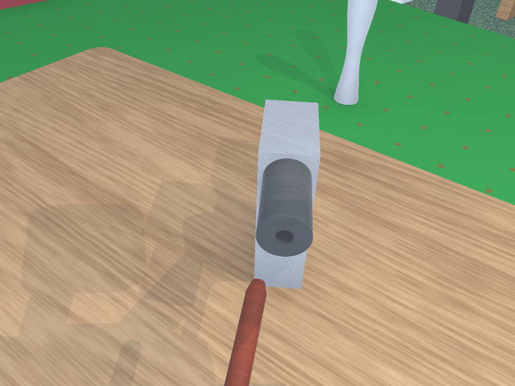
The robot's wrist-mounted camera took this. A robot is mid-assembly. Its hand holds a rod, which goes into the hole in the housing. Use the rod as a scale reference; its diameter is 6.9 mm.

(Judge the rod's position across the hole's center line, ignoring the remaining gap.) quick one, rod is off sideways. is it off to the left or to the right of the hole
to the left

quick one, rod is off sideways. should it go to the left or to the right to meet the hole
to the right

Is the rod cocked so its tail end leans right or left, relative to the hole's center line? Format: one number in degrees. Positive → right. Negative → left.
-5.8

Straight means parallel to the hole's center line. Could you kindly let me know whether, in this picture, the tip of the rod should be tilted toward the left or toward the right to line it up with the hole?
The tip should be tilted toward the left.

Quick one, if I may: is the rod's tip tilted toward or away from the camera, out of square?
Toward

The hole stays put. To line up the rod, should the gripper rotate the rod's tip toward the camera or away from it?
Rotate the tip 8.3° away from the camera.

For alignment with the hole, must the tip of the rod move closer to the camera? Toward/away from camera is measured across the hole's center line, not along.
No

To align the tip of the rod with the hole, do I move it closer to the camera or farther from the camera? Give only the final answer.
Farther
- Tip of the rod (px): (258, 282)
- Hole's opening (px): (284, 237)
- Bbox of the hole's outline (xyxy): [274, 230, 294, 244]
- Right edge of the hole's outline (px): (294, 238)
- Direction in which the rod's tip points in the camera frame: [0.18, -0.73, 0.65]
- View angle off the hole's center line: 45.8 degrees
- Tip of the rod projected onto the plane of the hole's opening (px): (263, 233)
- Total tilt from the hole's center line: 10.1 degrees
